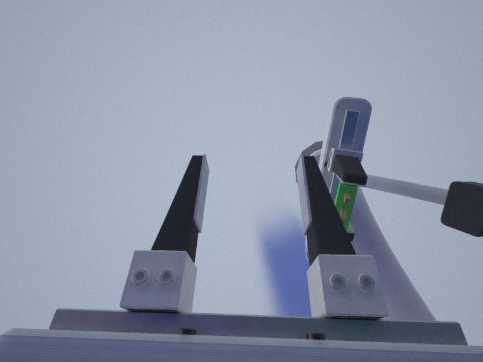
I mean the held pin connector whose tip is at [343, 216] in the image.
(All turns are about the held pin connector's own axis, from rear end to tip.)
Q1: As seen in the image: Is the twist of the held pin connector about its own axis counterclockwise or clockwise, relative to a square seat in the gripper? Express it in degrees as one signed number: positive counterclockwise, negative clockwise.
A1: -1
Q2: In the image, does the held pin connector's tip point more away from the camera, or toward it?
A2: Toward
